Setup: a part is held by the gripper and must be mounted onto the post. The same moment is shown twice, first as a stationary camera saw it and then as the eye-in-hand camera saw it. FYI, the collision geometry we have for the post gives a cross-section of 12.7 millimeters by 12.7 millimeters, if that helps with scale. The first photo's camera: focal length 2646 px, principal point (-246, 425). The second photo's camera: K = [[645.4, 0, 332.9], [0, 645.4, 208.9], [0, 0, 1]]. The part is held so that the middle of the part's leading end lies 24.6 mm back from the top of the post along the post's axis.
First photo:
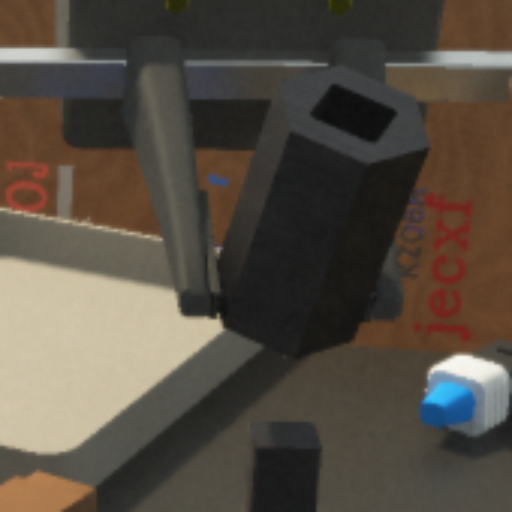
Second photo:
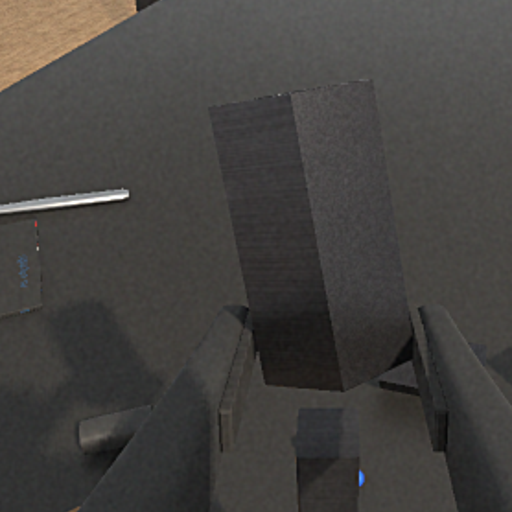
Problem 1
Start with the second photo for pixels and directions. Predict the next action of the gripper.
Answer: Tilt the part's top 10° right and 19° towards the camera, pivoting on its bottom. Twist it 25° counterclockwise, as seen from its top. Move the part 2 mm left and 4 mm away from the camera. Then push it straight on.
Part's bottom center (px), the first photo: (281, 309)
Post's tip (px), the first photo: (285, 434)
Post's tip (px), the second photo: (328, 431)
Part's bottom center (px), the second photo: (338, 354)
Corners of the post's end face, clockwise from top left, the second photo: (298, 407), (358, 407), (360, 457), (295, 457)
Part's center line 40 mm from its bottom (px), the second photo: (298, 134)
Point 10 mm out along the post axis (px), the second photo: (327, 396)
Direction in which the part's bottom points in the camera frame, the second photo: [0.17, 0.97, 0.19]
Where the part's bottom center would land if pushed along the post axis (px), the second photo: (337, 446)
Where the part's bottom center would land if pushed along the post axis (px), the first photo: (272, 426)
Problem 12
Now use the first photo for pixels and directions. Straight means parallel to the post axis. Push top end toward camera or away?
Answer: away
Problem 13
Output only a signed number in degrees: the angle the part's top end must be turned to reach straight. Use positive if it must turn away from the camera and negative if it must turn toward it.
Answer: 18
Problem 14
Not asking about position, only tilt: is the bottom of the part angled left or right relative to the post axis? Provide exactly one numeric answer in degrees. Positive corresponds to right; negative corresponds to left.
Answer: -12
